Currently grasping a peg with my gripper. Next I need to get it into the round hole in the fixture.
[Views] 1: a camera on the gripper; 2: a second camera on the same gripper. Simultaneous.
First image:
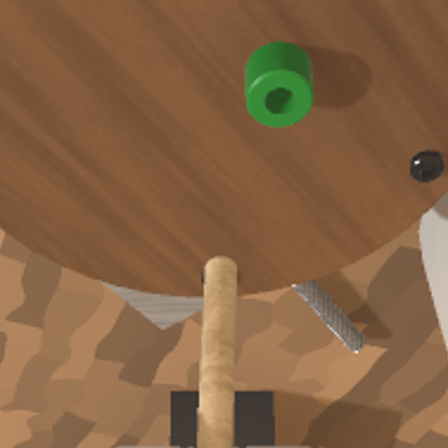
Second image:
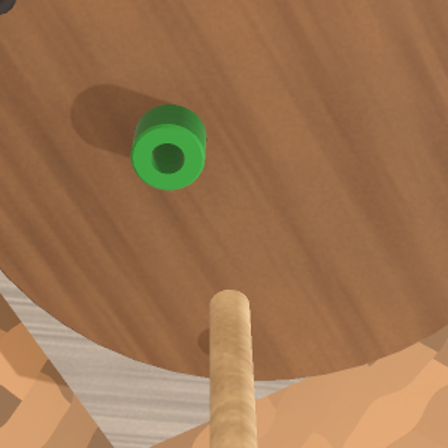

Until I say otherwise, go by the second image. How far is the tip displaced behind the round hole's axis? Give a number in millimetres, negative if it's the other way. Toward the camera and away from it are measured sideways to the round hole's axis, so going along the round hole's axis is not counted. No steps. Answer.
0.4
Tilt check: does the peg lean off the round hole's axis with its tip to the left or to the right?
Left
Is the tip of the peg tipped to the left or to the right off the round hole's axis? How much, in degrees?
2 degrees left
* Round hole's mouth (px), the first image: (279, 101)
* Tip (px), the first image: (221, 267)
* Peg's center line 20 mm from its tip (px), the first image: (217, 376)
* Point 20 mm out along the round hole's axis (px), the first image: (284, 189)
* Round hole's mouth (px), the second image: (167, 158)
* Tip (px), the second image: (229, 305)
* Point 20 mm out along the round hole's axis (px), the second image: (157, 228)
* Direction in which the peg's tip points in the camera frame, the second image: [-0.03, -0.38, 0.92]
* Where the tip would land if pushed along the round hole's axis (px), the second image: (232, 166)
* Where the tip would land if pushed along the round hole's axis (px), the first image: (220, 103)
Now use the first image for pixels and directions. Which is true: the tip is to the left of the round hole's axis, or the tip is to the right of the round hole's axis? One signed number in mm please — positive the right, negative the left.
-9.8
